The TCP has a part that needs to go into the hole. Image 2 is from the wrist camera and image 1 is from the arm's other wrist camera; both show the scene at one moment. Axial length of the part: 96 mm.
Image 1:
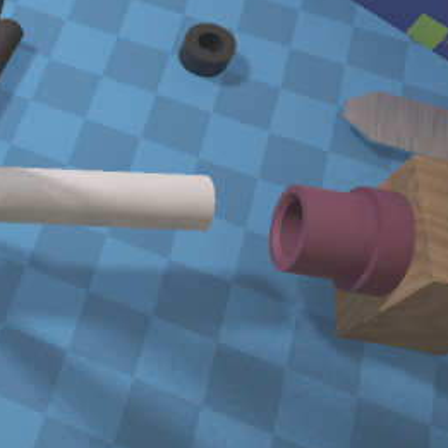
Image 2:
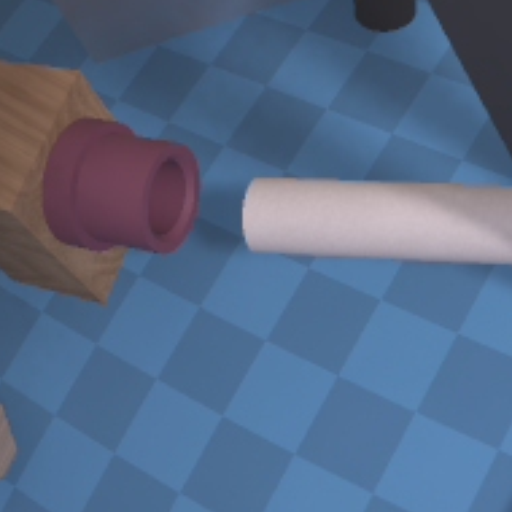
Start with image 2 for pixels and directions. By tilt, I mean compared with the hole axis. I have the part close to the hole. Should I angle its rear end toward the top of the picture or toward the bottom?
Bottom
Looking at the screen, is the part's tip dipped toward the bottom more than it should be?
Yes
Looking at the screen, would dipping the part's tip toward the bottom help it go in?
No
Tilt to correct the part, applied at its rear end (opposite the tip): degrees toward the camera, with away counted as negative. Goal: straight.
3°
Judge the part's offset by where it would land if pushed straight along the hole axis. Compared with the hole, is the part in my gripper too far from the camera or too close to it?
It's too close to the camera.
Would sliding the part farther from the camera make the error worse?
No
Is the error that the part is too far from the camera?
No
